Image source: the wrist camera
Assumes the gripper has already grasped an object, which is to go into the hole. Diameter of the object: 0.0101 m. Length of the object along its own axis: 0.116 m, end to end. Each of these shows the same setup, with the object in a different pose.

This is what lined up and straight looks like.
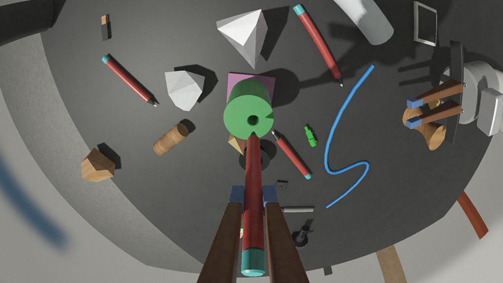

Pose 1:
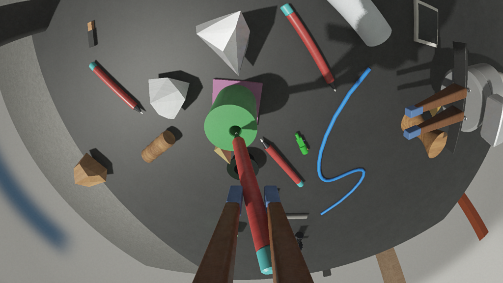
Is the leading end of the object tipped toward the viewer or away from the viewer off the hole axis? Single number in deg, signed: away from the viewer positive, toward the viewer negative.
3
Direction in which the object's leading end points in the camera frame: [-0.19, -0.52, 0.83]

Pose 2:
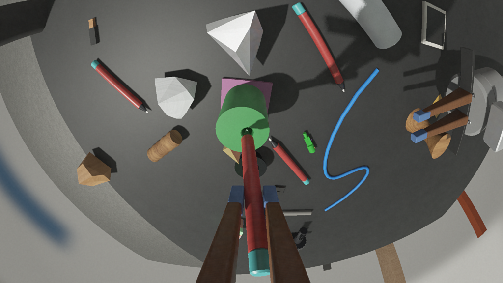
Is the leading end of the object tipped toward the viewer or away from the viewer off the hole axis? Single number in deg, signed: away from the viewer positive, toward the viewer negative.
2
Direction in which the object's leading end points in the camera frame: [-0.07, -0.56, 0.82]
